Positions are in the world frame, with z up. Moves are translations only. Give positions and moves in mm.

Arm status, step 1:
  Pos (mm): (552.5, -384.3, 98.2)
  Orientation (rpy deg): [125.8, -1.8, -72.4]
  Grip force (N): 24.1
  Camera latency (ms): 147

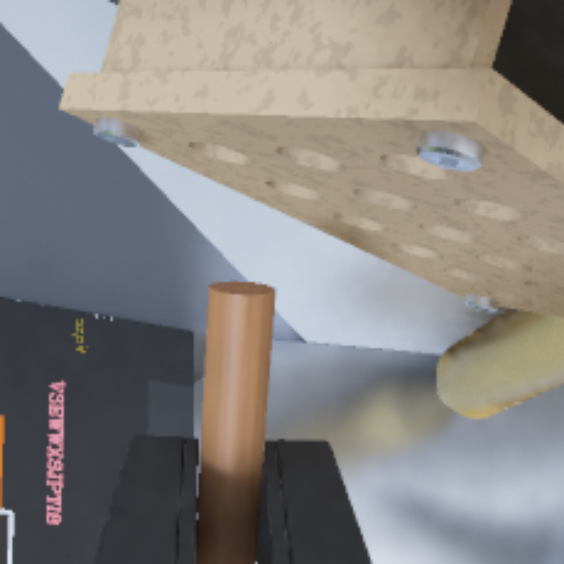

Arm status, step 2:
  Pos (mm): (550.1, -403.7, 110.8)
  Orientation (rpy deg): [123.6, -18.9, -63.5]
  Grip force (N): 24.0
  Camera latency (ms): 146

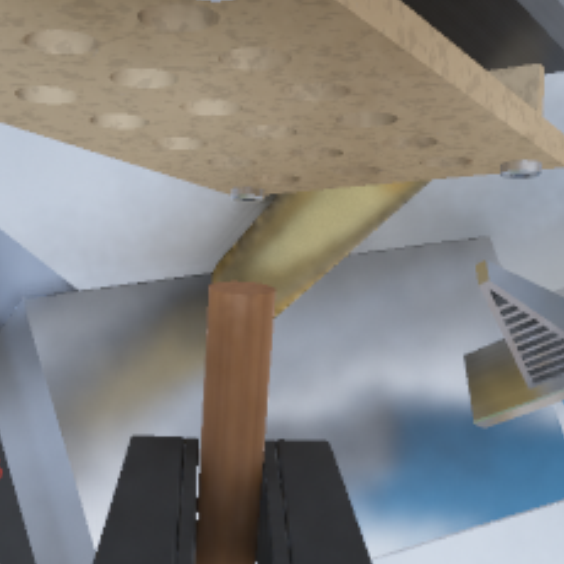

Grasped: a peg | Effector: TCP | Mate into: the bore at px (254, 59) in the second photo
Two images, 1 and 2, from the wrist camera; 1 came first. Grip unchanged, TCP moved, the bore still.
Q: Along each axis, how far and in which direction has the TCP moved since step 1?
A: (-2.4, -19.4, 12.6)
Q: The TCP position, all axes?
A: (550.1, -403.7, 110.8)
